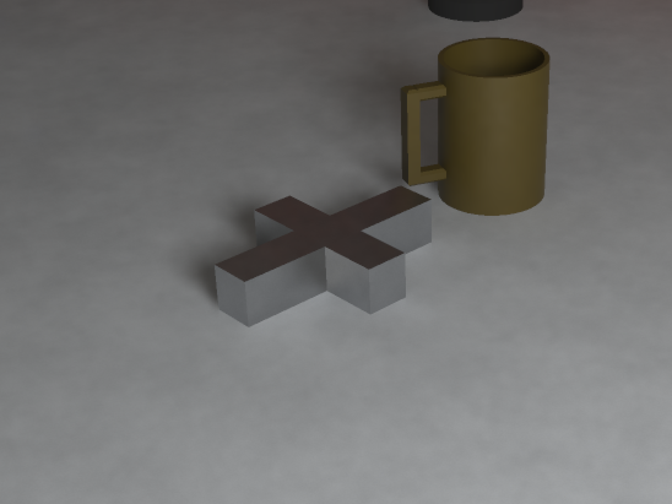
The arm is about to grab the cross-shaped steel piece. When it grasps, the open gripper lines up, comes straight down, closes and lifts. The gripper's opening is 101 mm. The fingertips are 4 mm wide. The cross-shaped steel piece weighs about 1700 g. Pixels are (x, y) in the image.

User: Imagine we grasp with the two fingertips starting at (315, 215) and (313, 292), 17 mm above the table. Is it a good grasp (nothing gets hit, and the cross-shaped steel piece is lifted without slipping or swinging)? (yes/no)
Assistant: yes
